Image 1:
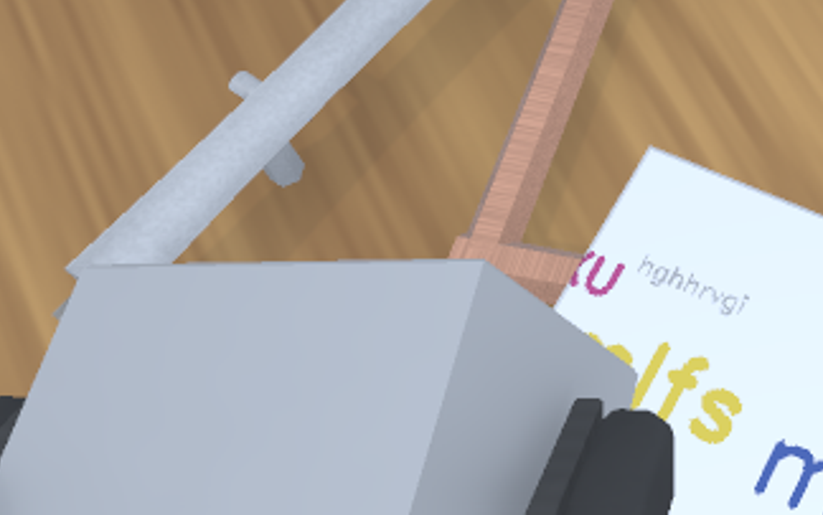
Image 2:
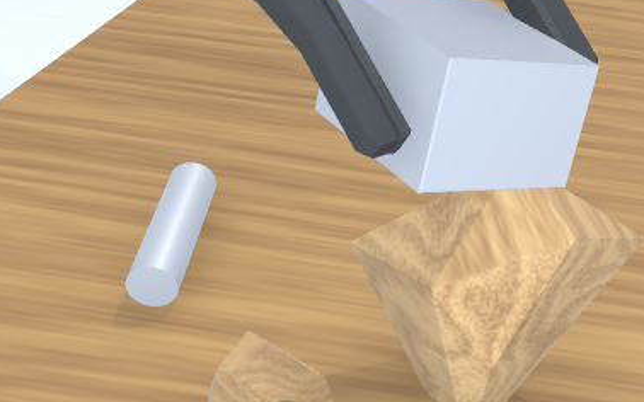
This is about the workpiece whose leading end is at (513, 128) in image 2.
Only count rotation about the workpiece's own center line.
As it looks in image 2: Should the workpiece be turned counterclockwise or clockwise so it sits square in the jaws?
Counterclockwise

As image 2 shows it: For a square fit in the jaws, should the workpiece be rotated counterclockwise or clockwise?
Counterclockwise
